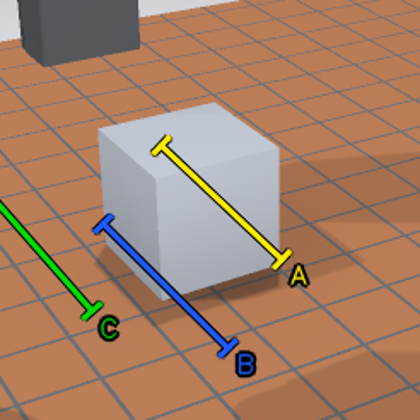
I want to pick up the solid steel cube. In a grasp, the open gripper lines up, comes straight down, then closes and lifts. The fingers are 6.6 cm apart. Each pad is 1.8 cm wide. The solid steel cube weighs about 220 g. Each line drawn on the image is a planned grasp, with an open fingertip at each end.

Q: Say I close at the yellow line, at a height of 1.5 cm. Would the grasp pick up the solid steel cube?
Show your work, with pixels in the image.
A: Open fingertips: (161, 145) and (281, 259)
Way in: clear.
The fingers overlap it by 1.6 cm from their tips.
Width at the pads: 3.0 cm
Once gripped, the pads press on it head-on.
Weight: about 220 g
Center of mass: (189, 197), 0.7 cm horizontally from the middle of where it's gripped
The pads can hold that.
Answer: Yes.
